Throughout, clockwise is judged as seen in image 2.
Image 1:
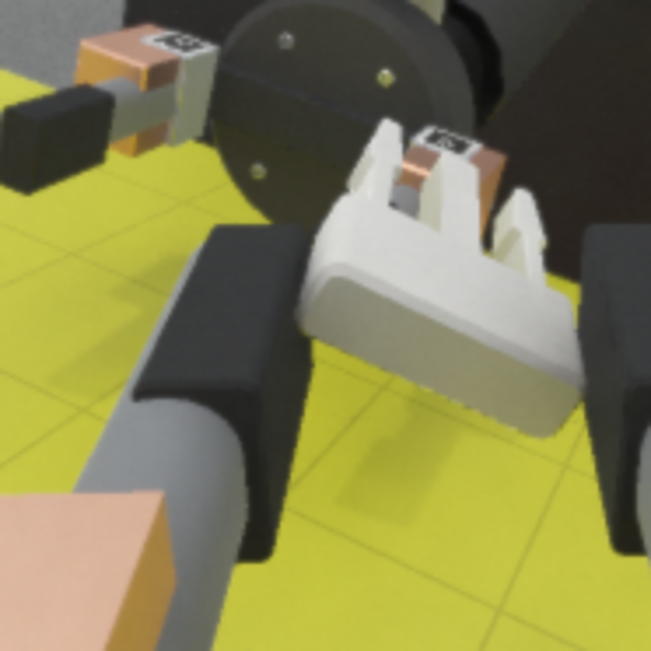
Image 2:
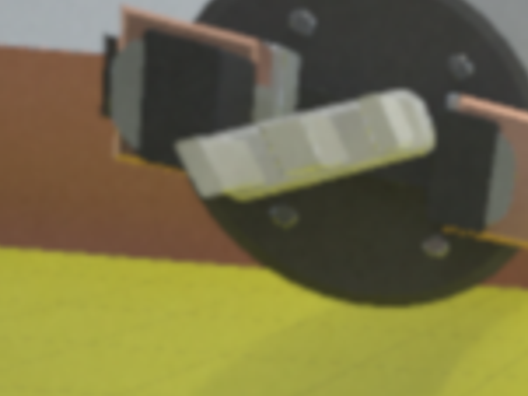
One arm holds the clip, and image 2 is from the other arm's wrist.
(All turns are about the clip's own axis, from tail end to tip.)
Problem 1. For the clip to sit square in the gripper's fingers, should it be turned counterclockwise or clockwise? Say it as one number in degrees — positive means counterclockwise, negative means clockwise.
-29.4
